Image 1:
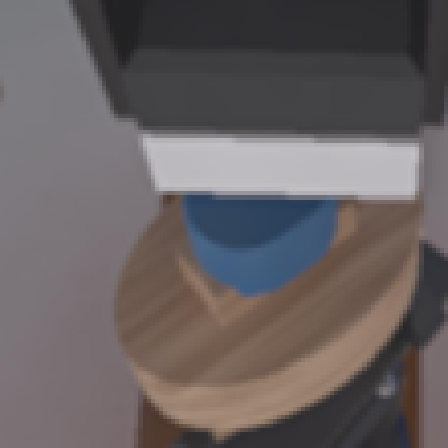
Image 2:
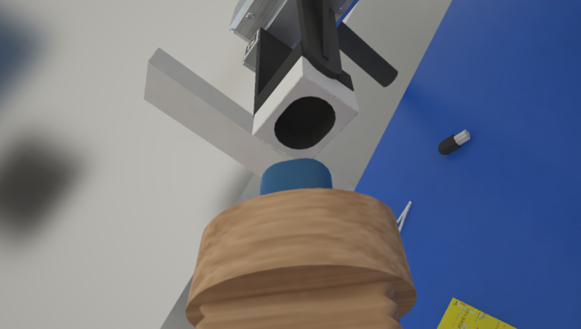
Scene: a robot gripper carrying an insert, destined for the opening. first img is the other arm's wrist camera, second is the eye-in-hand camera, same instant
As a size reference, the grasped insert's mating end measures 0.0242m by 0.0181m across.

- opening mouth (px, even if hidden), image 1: (292, 104)
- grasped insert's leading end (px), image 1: (259, 186)
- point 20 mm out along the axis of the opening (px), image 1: (299, 174)
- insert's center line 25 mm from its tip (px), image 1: (270, 254)
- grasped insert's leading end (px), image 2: (296, 178)
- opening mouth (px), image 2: (304, 124)
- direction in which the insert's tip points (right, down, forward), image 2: [0.00, -0.66, 0.75]
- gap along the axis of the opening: 24.9 mm
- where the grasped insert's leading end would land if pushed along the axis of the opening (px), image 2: (295, 135)
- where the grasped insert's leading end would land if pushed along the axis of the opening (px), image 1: (245, 101)
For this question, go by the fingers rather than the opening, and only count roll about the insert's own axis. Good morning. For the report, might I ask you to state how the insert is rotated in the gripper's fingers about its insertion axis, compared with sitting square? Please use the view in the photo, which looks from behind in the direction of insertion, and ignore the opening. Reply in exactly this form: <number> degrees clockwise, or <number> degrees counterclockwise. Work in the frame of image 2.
13 degrees counterclockwise
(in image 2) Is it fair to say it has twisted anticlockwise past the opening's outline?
No
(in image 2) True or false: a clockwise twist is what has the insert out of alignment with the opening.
True
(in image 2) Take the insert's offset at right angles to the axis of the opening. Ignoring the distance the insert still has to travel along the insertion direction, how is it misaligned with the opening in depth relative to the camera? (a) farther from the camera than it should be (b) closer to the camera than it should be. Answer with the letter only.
a
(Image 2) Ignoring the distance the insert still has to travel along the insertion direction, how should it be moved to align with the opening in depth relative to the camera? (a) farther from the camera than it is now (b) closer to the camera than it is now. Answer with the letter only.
b
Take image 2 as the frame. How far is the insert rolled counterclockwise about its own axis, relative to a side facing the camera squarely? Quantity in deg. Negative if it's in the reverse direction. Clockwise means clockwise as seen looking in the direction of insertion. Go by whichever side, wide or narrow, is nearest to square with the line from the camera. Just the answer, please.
12
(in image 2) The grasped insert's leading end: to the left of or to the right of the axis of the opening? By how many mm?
left, 3.6 mm
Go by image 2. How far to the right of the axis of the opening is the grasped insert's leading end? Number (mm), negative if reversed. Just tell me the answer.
-3.6
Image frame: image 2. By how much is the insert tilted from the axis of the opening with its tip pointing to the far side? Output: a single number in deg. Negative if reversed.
0
